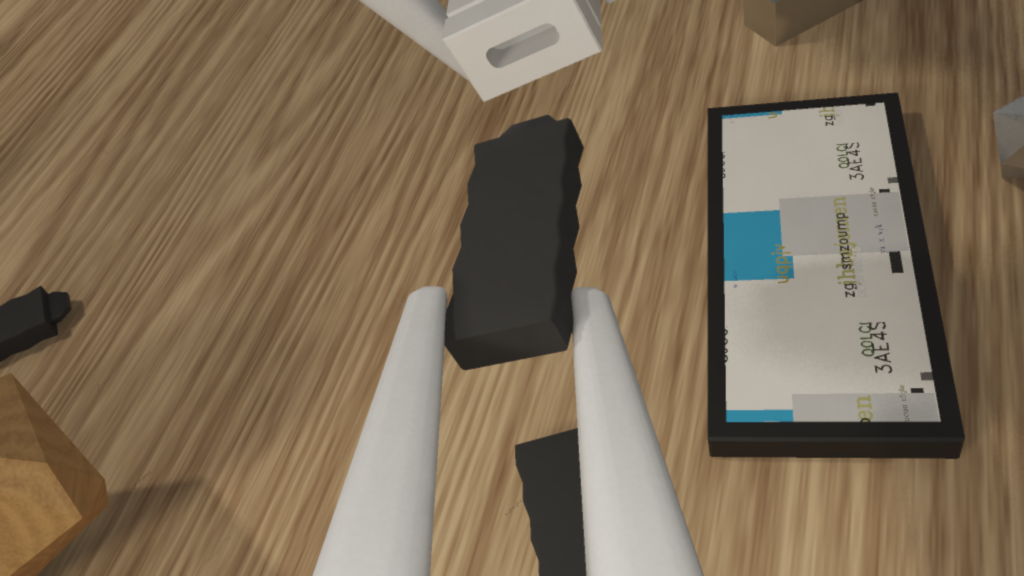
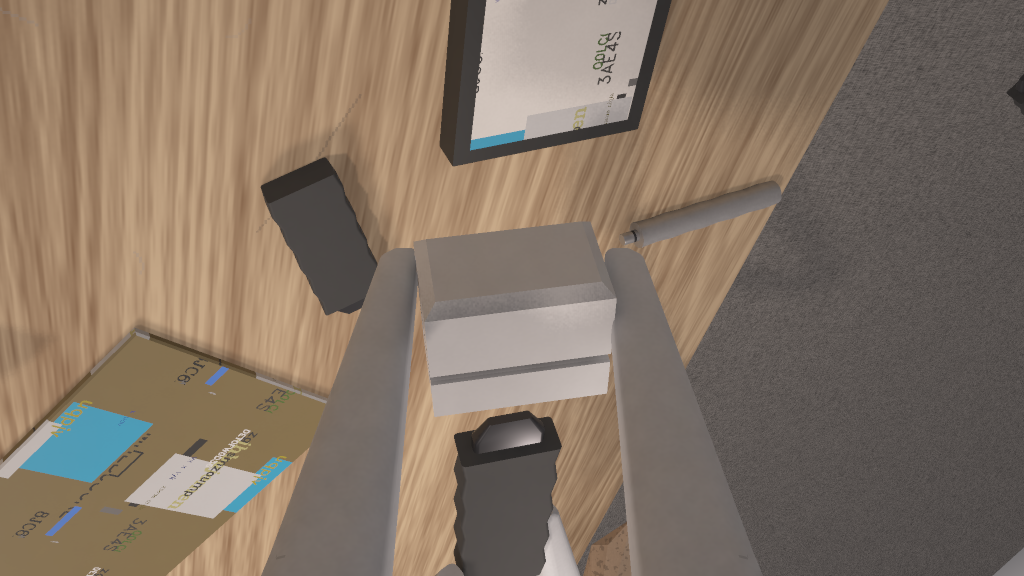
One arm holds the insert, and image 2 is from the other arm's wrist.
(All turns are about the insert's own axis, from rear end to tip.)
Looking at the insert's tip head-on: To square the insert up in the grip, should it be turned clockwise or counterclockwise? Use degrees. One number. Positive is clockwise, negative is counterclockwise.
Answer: -23.2
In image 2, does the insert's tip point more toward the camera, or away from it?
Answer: toward
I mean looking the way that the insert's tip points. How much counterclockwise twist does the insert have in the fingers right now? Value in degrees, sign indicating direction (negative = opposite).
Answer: 23.2
